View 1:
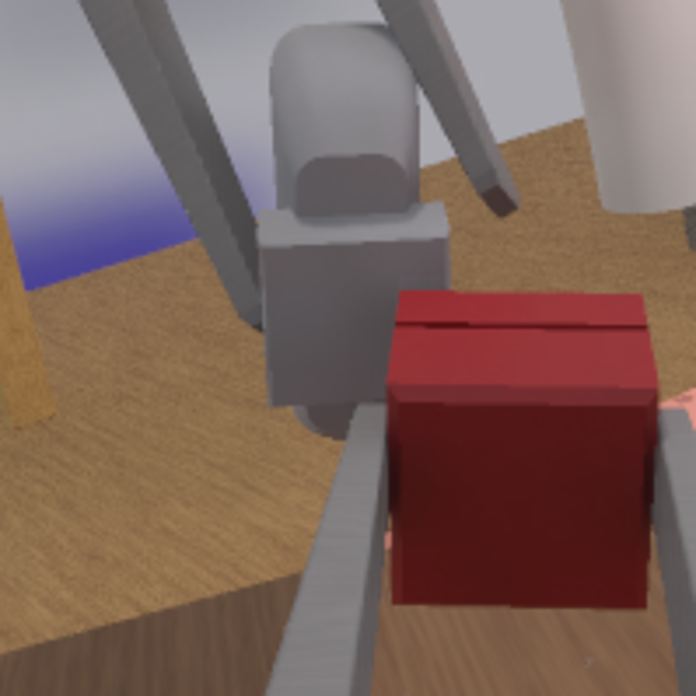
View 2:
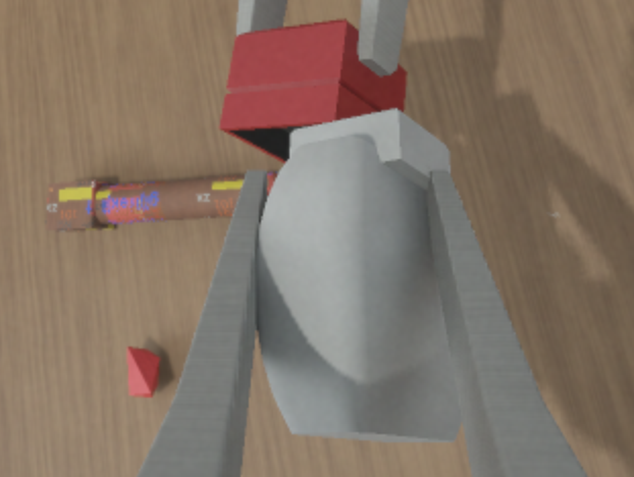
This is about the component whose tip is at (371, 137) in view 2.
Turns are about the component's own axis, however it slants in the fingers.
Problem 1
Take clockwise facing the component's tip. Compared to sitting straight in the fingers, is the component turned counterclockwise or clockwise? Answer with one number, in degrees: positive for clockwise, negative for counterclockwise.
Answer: 30.0
